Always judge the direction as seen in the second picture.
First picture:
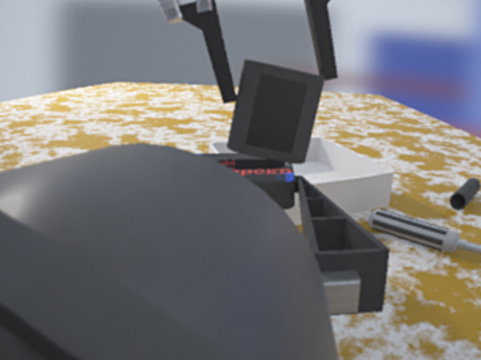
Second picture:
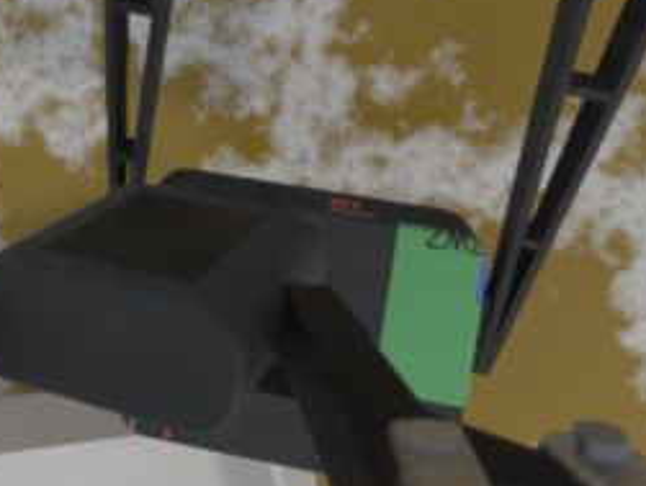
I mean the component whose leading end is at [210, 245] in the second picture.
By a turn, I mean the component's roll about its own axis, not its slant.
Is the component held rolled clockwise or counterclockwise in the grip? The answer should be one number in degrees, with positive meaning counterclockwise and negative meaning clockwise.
-3.5
